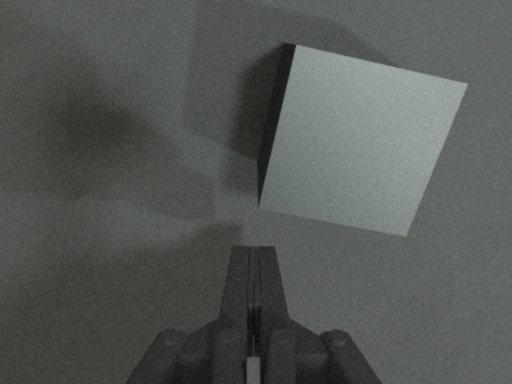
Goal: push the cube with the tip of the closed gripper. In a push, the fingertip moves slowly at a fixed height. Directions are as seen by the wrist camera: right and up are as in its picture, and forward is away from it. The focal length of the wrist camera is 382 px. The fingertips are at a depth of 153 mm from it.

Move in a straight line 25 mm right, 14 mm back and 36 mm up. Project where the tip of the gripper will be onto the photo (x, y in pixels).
(321, 179)

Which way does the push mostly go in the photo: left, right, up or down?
up

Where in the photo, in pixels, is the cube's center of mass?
(339, 131)

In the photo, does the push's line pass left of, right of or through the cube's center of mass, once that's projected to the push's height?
Through it

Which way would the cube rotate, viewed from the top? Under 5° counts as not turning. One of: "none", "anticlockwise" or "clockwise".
none

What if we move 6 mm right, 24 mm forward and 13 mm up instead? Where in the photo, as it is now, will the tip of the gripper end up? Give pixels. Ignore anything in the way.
(266, 231)

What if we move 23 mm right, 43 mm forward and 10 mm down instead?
(298, 272)

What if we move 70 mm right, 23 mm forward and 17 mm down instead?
(405, 296)

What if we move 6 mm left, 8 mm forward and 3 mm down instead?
(240, 272)

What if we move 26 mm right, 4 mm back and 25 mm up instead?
(320, 207)

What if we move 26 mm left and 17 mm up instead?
(189, 226)
